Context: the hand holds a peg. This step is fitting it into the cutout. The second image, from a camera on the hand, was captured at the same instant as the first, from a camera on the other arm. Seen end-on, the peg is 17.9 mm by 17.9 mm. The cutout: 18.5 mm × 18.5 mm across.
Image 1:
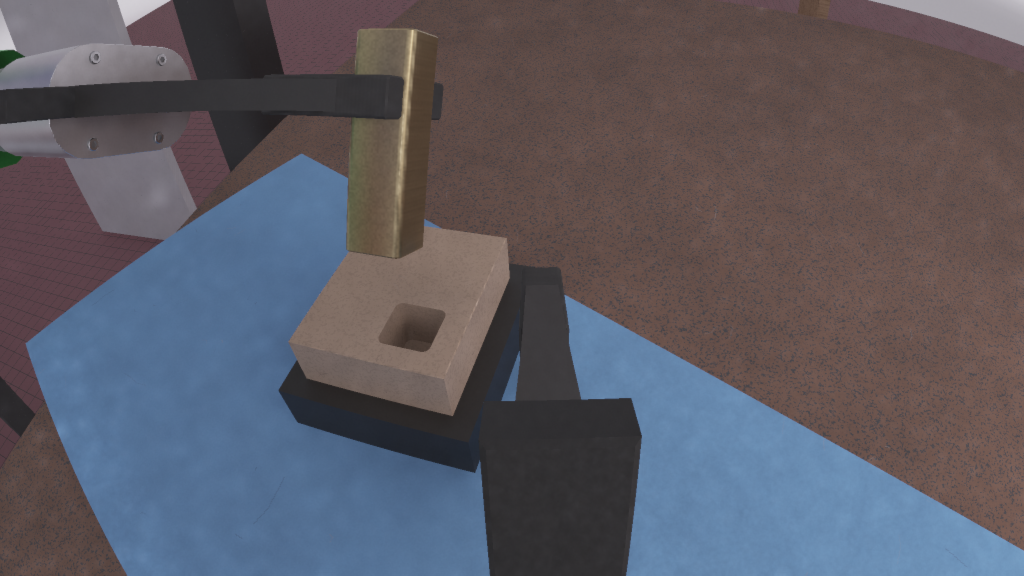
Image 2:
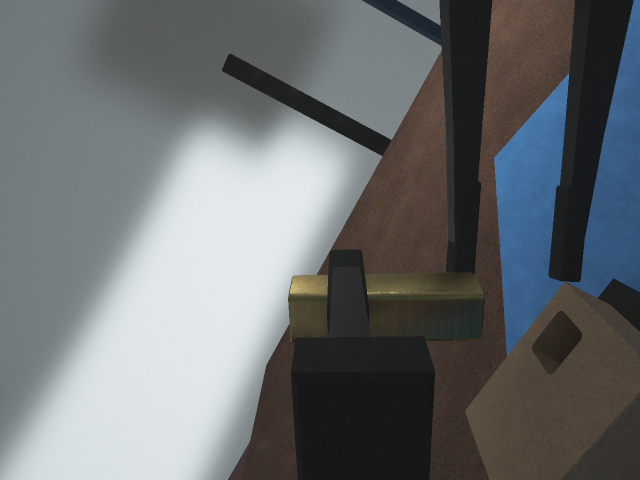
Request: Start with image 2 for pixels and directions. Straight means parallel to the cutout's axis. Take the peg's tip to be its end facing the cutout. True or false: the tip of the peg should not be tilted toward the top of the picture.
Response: True
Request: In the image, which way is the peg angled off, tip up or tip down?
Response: Tip up
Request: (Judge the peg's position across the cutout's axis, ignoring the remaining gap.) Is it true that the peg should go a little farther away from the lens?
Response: Yes
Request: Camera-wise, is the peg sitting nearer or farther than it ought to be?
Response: nearer
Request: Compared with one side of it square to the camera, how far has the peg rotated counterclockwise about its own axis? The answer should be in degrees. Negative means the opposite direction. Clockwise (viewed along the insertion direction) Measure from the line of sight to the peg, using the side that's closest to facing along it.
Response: -28
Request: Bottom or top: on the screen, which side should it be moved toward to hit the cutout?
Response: top
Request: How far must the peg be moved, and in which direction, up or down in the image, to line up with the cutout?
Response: 0.9 mm up
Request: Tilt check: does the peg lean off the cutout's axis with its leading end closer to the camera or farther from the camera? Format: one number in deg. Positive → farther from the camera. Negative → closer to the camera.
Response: -10
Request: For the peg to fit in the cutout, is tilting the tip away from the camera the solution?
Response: Yes
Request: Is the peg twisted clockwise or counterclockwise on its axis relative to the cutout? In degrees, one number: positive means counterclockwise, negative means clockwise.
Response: 0
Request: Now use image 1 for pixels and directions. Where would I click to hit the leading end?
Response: (385, 249)
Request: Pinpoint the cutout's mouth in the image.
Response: (412, 326)
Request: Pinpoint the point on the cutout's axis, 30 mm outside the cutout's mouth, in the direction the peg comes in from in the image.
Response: (394, 258)
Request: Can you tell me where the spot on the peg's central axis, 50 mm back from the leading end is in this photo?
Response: (395, 74)
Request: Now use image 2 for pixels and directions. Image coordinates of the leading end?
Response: (476, 305)
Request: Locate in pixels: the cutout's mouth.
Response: (555, 341)
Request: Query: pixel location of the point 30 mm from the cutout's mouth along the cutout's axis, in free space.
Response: (482, 305)
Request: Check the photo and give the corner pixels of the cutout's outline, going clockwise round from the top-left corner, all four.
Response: (560, 308), (584, 335), (550, 377), (530, 347)
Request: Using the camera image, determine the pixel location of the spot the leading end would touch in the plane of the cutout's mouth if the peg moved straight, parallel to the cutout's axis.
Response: (558, 346)
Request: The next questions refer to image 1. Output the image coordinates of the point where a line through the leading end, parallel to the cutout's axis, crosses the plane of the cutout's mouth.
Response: (405, 324)
